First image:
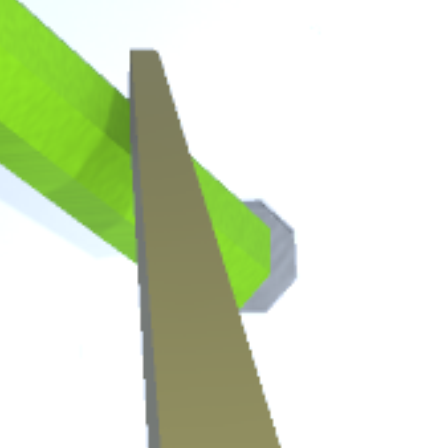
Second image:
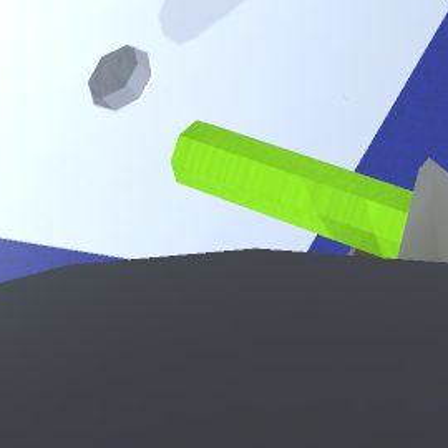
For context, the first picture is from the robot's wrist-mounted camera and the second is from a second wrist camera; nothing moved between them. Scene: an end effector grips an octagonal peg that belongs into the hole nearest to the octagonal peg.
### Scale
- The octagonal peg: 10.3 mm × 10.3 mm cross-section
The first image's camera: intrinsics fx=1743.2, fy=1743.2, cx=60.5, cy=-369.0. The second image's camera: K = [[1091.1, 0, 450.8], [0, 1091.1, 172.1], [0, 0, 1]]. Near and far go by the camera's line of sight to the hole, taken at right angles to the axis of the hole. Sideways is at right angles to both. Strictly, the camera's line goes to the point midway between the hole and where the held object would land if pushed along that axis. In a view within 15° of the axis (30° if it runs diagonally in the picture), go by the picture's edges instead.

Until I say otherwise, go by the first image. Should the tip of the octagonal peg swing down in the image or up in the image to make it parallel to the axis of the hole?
Up
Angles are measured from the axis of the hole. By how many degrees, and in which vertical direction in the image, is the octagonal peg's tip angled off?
8° down
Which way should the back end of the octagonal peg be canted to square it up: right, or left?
It should be canted right.
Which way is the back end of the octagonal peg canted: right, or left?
It's canted left.
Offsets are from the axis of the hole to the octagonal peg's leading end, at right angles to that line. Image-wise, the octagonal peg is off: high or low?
Low
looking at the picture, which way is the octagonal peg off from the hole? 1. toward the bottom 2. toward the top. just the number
1
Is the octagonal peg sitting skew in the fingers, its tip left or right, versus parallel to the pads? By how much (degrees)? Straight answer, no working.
Right, 26°
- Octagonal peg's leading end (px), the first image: [220, 255]
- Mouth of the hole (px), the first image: [241, 255]
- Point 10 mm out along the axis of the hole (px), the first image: [231, 240]
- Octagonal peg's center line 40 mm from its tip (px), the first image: [41, 108]
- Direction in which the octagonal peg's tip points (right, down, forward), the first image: [0.43, 0.55, 0.71]
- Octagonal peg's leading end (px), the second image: [194, 153]
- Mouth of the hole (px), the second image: [121, 78]
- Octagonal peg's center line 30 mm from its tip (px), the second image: [351, 207]
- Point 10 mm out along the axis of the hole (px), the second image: [153, 104]
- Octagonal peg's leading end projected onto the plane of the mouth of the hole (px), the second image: [101, 76]
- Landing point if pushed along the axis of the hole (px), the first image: [249, 295]
